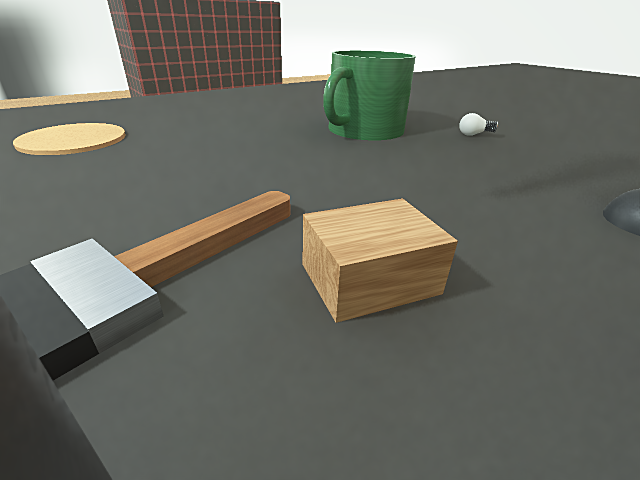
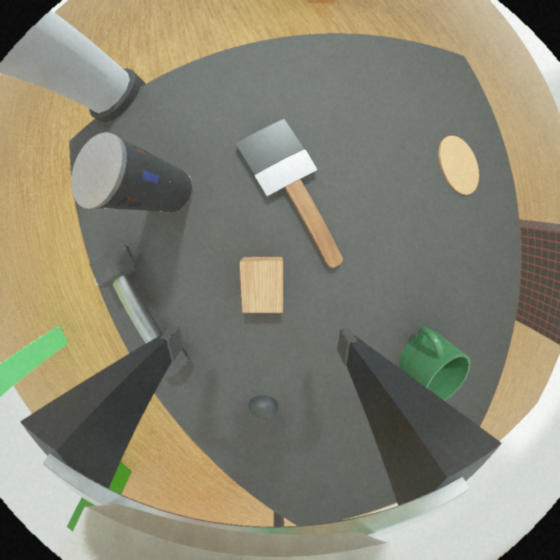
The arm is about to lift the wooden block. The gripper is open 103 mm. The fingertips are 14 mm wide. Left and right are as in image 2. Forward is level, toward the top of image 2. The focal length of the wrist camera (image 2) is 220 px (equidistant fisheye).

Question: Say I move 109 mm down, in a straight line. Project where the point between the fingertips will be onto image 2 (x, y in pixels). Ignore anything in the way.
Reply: (264, 290)

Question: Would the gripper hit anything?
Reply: No

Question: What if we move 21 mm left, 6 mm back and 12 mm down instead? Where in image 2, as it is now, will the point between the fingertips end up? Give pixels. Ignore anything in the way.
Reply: (230, 339)

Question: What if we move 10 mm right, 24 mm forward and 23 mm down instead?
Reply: (273, 293)
